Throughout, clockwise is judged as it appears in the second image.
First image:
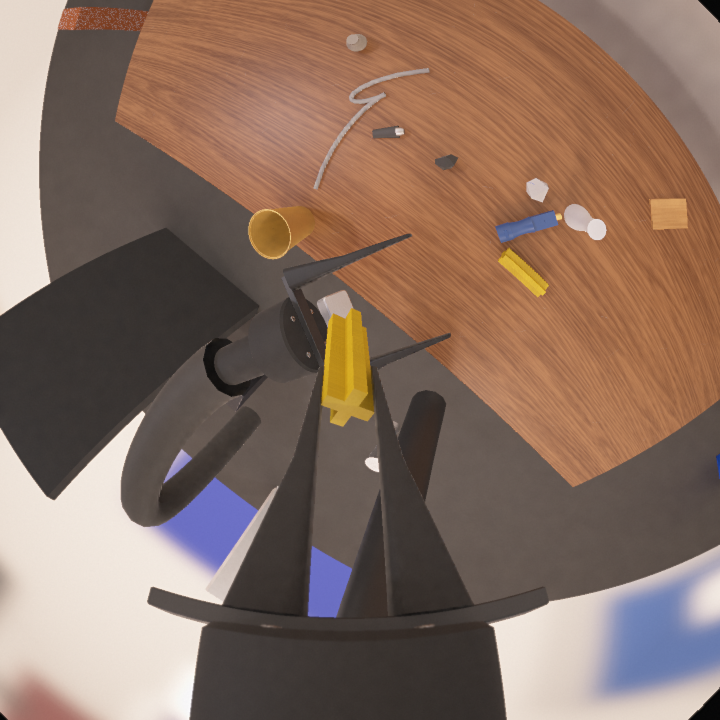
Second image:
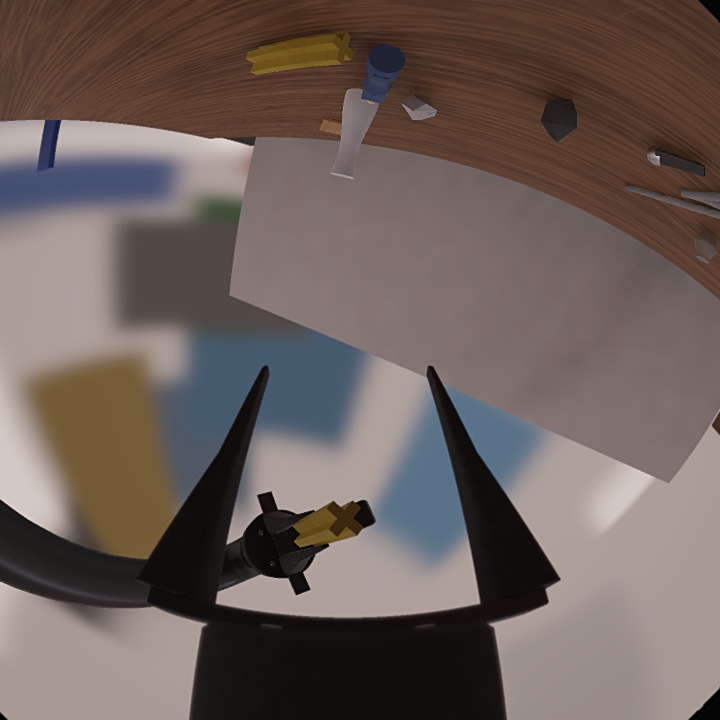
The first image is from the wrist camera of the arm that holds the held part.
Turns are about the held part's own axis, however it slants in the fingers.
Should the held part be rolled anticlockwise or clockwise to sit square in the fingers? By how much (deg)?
clockwise, 27°
